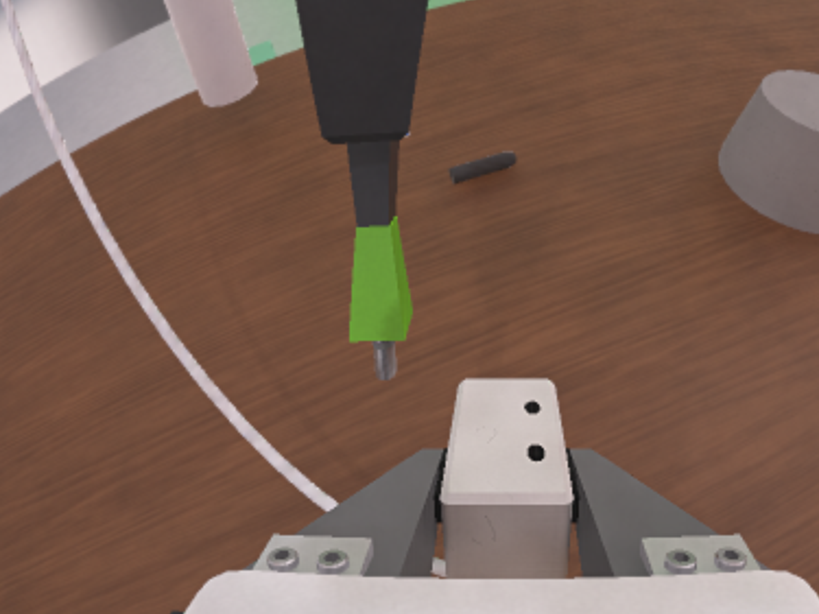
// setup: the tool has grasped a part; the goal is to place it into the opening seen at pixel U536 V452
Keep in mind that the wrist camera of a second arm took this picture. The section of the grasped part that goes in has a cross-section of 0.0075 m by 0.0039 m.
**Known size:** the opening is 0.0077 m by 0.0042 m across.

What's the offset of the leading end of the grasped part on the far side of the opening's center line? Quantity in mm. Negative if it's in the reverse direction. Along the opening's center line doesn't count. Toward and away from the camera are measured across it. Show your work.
Leading end at [386, 372], opening at [536, 452]
Gap along the axis ≈ 27.1 mm
Pushed straight in, it lands at [398, 494]
Its miss has a component of 37.1 px towards the camera
Scale that way ≈ 2.51 px/mm
Offset = 37.1 / 2.51 = 14.8 mm
Answer: -14.8

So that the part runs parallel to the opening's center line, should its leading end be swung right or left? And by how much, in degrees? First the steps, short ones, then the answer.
Leading end at [386, 372]
30 mm back along its center line: [376, 209]
If it were straight, that would be at [374, 209]
The difference has a component of 2.6 px right
At about 5.87 px/mm, that's 2.6 / 5.87 = 0.4 mm
Its tail end leans asin(0.4 / 30) = 1° that way, so its leading end points left
Answer: Right, 1 degree

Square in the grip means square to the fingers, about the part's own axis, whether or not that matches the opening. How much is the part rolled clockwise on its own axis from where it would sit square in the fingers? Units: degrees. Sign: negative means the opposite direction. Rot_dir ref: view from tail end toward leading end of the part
6
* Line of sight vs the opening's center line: 59 degrees
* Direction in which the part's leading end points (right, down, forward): [-0.01, 0.88, 0.47]
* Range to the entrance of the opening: 13.9 cm
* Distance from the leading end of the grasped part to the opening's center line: 33.4 mm
